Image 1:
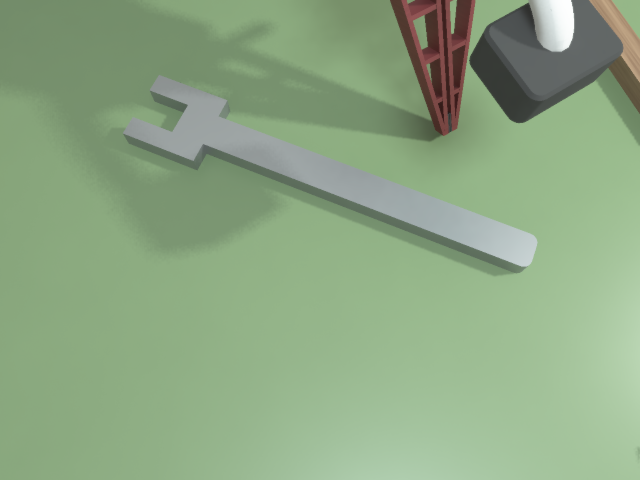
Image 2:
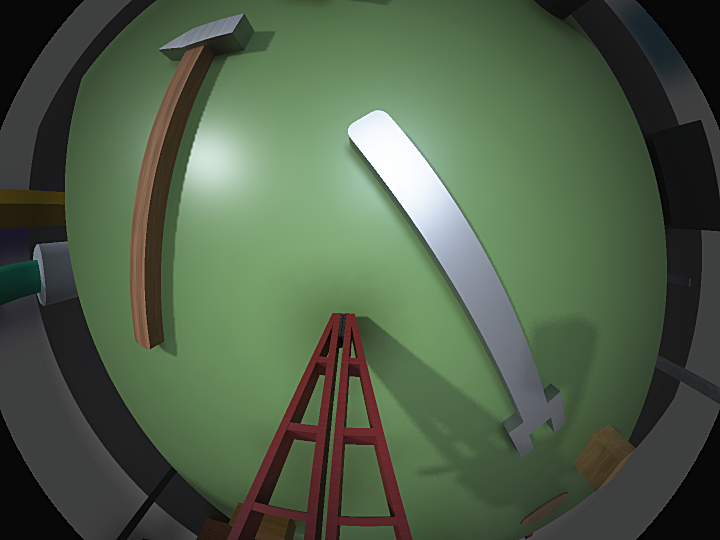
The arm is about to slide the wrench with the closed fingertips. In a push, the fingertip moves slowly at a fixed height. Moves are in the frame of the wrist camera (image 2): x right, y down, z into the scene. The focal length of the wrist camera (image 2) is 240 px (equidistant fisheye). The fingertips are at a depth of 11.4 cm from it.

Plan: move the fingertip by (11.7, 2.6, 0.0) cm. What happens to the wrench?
It slides along with almost no turn.

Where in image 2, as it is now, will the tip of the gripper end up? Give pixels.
(537, 350)
